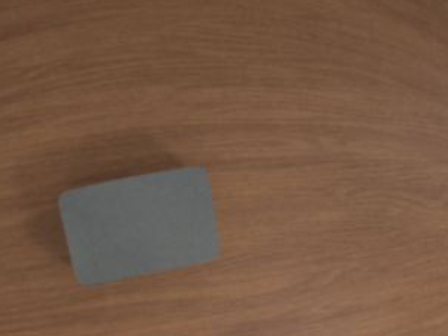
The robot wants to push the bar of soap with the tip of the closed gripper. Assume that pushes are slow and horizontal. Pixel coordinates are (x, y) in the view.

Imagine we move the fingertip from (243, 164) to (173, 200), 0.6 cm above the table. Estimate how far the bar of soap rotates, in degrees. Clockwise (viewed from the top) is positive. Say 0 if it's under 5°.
0
